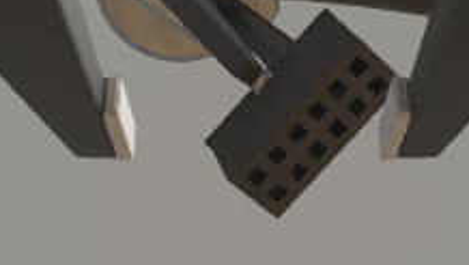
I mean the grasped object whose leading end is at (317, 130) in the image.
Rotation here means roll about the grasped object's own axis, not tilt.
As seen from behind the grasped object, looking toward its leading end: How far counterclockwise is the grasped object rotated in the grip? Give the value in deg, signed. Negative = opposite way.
5
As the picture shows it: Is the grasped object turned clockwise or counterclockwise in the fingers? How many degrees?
Clockwise, 5 degrees
